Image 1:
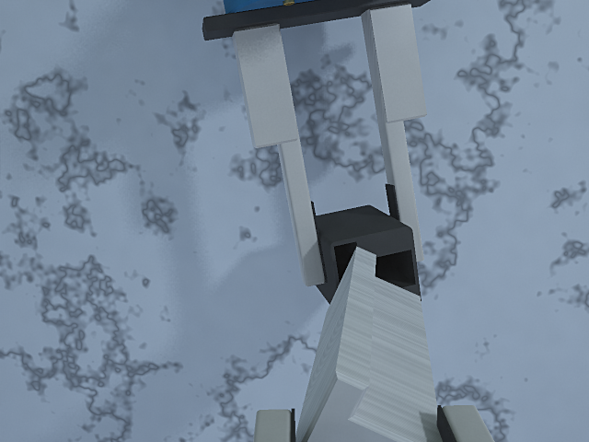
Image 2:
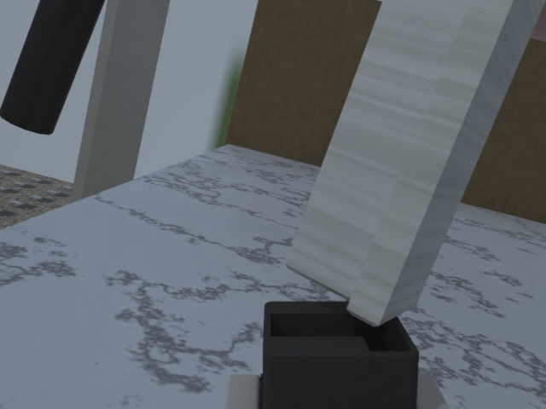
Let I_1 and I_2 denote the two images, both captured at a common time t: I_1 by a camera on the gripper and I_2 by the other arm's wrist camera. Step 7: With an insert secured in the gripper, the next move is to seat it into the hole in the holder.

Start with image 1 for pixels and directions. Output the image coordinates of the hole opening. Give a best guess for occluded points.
(377, 275)
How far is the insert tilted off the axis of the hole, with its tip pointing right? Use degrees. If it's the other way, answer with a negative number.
19
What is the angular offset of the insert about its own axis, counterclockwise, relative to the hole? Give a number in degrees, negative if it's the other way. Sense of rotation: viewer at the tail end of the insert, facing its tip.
-32
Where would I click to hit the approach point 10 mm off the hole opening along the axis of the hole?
(384, 282)
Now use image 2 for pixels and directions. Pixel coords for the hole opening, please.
(333, 324)
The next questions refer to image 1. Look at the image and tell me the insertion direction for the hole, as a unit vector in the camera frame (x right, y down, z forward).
[-0.19, -0.20, 0.96]
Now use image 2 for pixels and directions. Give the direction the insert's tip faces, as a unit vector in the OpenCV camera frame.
[-0.33, 0.93, 0.18]
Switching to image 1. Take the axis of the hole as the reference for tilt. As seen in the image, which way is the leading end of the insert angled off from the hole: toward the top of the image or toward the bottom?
top
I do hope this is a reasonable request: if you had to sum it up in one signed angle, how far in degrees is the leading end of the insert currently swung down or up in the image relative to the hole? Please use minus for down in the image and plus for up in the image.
+2°
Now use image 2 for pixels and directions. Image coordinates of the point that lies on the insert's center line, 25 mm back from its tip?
(376, 208)
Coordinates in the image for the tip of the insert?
(344, 290)
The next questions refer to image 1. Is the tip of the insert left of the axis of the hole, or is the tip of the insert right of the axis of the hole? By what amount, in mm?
2.5 mm left
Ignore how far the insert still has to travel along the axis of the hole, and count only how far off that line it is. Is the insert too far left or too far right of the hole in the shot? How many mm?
Left, 2.5 mm
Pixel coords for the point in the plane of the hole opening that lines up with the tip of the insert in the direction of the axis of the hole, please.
(371, 289)
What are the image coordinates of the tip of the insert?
(376, 294)
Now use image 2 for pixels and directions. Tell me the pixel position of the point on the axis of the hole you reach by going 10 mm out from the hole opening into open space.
(334, 289)
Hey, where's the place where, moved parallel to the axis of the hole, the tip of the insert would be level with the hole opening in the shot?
(343, 316)
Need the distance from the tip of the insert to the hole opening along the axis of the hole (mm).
7.7
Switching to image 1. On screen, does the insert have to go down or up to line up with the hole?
Up
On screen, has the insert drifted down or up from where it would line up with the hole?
Down
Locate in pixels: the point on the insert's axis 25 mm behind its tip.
(375, 317)
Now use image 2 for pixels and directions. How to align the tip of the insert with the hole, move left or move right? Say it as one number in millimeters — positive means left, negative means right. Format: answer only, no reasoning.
2.8
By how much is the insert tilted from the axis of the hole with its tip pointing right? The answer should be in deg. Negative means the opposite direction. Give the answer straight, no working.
-19
